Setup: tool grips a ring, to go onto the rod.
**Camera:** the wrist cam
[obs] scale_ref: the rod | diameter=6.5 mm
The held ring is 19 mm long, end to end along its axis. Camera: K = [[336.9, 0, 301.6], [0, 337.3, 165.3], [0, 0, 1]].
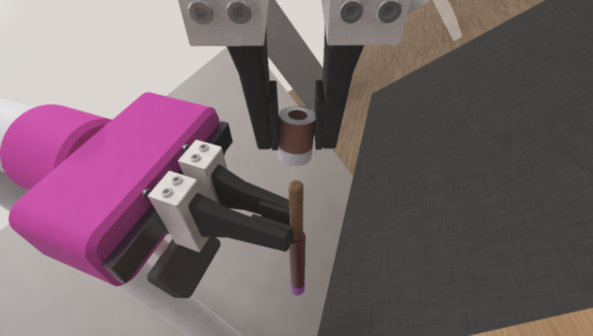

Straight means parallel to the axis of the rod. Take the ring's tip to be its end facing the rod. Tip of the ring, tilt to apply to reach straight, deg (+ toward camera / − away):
-9.1°

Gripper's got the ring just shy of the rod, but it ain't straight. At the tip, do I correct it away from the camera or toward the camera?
Away

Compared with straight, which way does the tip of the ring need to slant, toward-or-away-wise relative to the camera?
Away from the camera

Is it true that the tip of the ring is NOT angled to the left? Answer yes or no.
no

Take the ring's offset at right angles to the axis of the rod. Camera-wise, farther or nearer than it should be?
Farther

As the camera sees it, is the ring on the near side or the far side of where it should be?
the far side
